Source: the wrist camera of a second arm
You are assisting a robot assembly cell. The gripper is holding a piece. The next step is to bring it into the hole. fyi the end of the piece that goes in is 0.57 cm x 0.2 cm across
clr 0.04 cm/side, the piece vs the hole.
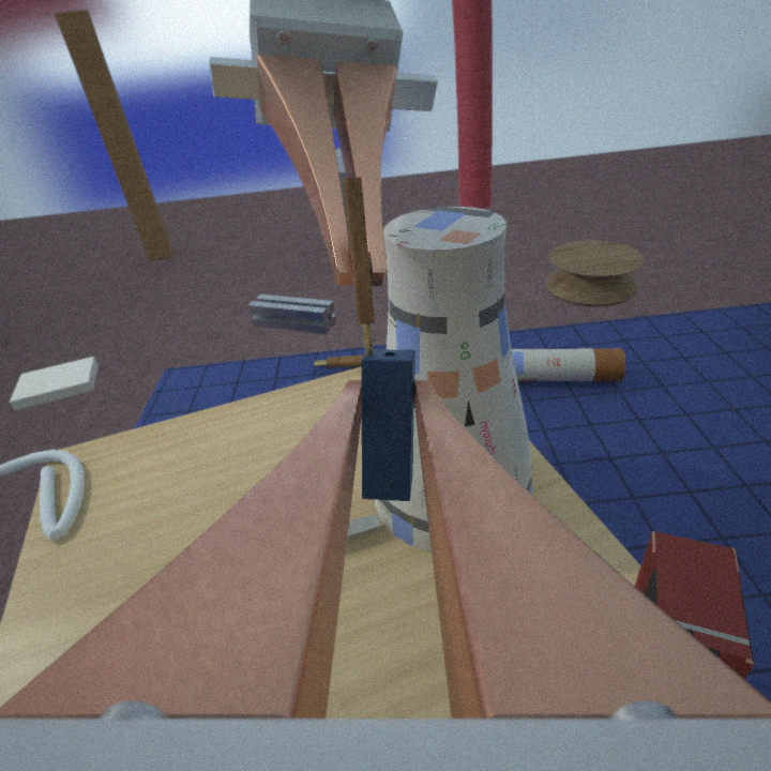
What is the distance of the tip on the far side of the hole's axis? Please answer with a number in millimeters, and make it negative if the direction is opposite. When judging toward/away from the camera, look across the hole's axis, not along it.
-1.8

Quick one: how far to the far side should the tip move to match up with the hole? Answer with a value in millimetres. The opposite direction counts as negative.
1.8

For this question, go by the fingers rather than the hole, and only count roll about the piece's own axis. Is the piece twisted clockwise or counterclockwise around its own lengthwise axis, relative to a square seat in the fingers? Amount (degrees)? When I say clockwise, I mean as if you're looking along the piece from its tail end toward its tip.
clockwise, 8°

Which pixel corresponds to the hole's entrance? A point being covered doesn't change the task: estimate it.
[389, 354]

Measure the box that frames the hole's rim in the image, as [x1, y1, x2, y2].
[384, 352, 395, 356]

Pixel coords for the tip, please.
[369, 354]

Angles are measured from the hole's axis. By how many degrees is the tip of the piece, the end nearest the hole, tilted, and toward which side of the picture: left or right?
5° to the right

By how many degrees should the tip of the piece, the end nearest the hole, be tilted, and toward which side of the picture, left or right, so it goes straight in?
5° to the left

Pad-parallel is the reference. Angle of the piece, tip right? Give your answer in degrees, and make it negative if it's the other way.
5

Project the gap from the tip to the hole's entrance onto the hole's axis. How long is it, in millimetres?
0.3 mm

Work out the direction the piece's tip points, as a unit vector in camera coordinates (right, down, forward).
[0.09, 0.97, 0.23]

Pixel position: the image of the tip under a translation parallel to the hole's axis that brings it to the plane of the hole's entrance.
[369, 355]

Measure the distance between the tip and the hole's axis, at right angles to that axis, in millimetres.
6.1 mm
